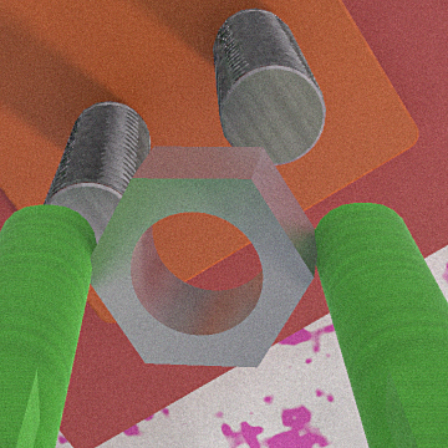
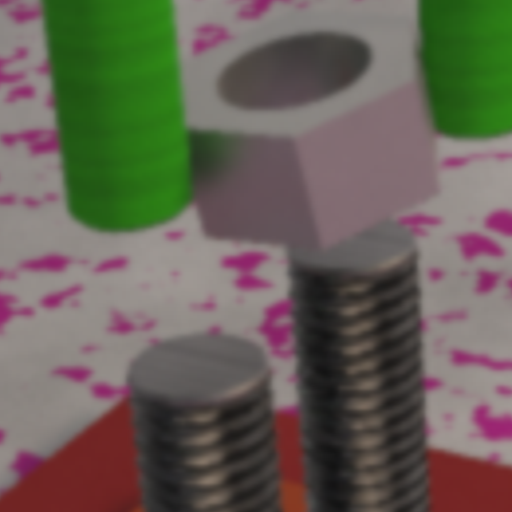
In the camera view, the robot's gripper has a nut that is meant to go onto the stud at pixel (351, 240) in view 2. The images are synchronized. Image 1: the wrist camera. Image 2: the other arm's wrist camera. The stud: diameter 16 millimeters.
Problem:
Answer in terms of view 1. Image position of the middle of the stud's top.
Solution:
(273, 117)
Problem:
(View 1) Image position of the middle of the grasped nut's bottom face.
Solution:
(212, 234)
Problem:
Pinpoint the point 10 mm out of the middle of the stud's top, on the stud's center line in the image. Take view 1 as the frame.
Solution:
(279, 136)
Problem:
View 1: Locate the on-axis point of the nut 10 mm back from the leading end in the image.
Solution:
(200, 263)
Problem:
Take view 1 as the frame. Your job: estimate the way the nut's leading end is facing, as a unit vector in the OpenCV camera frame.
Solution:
[0.16, -0.32, 0.93]
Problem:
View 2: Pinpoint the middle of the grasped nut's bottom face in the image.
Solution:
(322, 183)
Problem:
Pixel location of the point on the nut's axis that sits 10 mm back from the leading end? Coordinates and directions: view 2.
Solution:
(301, 101)
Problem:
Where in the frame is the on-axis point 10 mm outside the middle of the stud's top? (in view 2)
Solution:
(346, 160)
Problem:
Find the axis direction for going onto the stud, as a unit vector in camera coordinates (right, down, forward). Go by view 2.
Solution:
[0.04, 0.83, 0.56]
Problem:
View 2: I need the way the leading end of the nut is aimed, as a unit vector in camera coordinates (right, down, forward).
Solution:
[0.19, 0.76, 0.62]
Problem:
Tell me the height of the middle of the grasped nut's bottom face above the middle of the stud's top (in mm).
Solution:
14.4 mm
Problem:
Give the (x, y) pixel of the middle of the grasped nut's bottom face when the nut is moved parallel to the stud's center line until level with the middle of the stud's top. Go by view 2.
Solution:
(330, 302)
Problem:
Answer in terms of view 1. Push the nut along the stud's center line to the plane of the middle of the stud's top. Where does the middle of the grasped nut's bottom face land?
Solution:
(210, 198)
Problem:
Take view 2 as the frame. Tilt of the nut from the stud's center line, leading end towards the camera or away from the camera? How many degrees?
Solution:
away, 4 degrees
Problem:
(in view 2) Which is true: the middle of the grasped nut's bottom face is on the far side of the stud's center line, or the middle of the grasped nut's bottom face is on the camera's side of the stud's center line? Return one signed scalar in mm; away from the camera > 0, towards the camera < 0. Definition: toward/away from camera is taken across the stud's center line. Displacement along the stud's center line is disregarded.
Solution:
-15.6
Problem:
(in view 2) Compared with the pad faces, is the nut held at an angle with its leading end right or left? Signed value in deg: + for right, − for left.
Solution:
10
